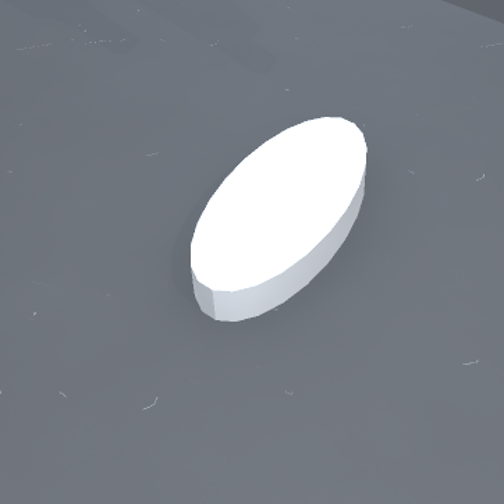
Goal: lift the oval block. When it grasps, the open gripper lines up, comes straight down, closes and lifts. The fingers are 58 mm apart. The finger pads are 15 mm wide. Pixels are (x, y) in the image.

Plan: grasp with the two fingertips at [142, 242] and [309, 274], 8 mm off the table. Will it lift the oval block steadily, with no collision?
Yes
